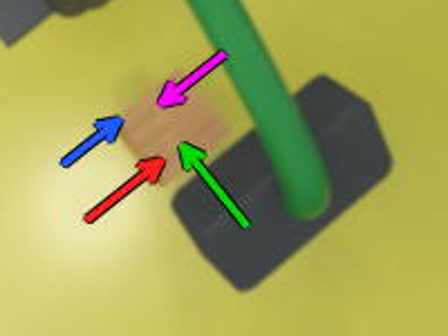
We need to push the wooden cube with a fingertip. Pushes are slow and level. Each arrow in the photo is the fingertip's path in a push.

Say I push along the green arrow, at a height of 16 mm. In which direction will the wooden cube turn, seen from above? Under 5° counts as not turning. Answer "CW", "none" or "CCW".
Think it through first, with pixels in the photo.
The push goes from (245, 224) to (183, 147).
In the photo, it goes mostly up.
The center of mass is at (169, 129).
The push's line passes through the center of mass.
Pushing up, through the center of mass, slides it with almost no turn.
Answer: none
